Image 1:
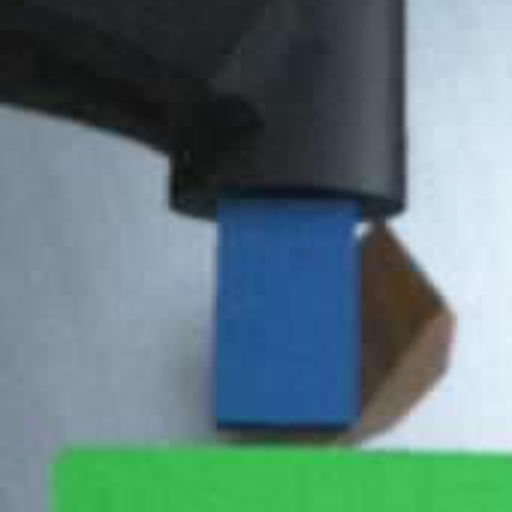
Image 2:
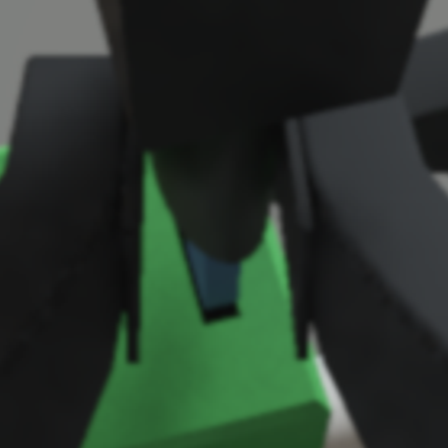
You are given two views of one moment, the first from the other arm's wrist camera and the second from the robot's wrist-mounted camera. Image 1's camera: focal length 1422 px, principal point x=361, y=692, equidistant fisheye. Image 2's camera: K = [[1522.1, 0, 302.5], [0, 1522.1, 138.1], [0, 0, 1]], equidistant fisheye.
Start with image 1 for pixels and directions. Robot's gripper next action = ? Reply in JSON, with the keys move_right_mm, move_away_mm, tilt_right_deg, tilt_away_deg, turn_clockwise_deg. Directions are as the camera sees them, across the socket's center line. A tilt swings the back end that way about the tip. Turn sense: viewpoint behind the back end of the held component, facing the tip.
{"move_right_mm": 0.0, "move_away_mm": -0.1, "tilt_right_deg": 0, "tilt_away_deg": 0, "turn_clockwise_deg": 0}
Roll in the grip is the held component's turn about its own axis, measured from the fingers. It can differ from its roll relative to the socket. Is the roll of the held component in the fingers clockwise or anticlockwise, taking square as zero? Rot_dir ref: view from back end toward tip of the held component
anticlockwise
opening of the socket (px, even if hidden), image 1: x=283, y=464
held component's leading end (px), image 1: x=283, y=427
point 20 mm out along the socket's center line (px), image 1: x=288, y=200
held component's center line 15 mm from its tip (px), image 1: x=286, y=229
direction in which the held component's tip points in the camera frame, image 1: [0.00, 1.00, -0.04]
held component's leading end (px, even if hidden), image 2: x=206, y=254
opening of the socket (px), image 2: x=206, y=267
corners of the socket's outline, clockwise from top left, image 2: x=172, y=220, x=210, y=211, x=241, y=316, x=203, y=326
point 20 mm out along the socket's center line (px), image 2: x=207, y=157
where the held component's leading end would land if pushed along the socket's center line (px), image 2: x=206, y=268
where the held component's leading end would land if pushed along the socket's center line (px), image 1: x=282, y=464
